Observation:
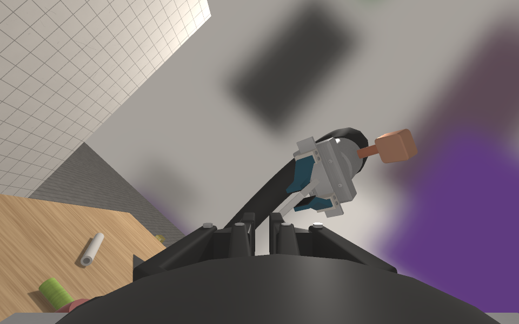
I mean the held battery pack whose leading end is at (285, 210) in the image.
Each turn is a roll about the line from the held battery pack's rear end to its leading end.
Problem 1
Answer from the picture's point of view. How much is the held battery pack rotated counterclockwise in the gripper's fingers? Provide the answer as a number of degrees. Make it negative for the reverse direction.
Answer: 25
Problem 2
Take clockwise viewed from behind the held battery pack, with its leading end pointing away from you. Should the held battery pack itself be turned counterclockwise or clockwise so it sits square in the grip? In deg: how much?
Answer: Counterclockwise, 25°
